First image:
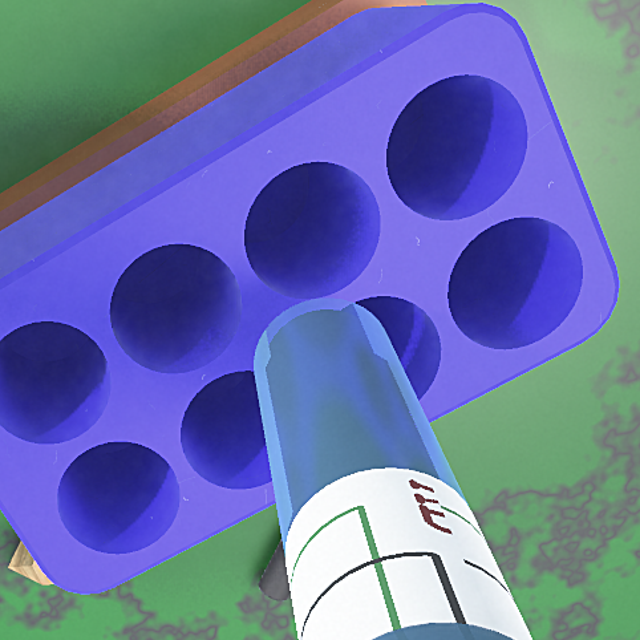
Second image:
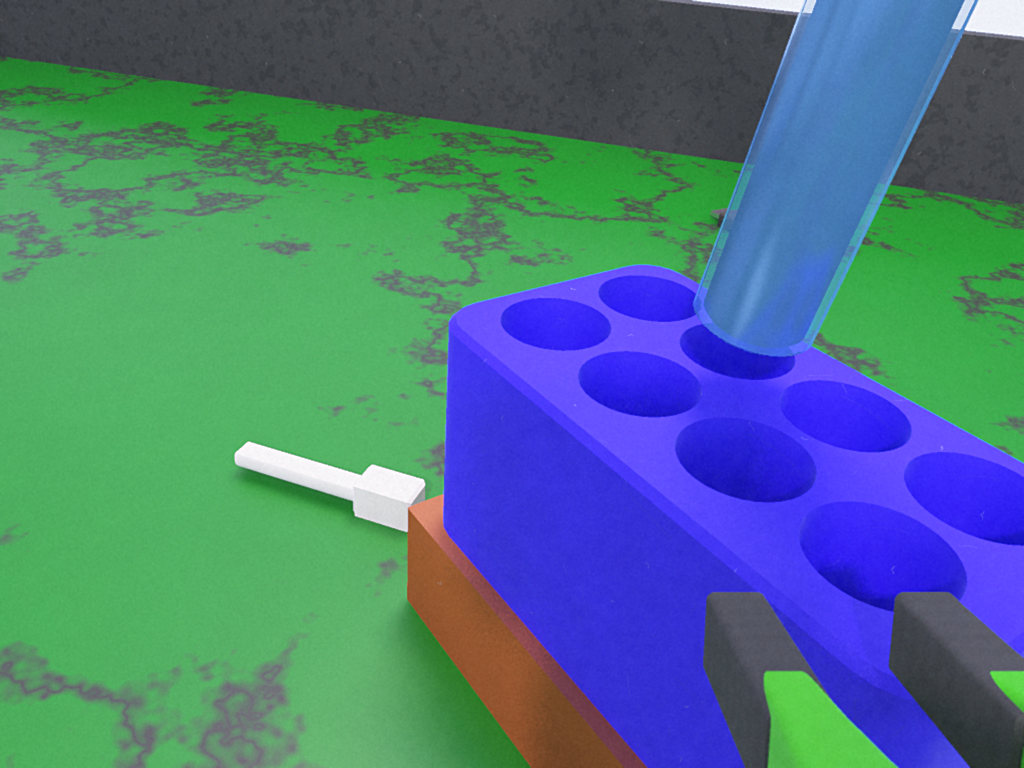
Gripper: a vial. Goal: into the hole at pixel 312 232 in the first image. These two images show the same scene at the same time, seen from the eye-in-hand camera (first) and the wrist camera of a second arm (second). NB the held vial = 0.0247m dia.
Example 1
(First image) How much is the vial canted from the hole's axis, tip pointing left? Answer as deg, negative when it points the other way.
-6

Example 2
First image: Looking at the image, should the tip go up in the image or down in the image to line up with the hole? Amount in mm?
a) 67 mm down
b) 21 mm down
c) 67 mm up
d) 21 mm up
d

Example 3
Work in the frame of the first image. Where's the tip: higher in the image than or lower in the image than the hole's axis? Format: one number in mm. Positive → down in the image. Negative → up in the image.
21

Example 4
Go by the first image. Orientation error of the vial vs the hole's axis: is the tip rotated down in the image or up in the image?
Up

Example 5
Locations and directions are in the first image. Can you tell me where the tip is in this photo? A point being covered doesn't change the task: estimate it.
(321, 359)

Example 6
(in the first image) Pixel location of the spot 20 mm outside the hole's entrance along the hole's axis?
(338, 252)

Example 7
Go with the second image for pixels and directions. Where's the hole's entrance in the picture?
(639, 382)

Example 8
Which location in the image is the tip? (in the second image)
(751, 323)

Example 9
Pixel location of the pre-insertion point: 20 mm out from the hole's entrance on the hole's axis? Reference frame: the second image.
(654, 296)

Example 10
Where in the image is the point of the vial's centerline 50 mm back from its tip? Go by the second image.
(855, 77)

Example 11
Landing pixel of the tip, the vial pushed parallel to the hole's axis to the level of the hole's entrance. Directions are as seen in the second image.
(736, 384)

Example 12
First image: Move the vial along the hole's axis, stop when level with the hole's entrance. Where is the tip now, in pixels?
(303, 338)

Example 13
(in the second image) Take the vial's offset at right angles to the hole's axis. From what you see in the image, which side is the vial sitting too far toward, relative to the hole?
The right
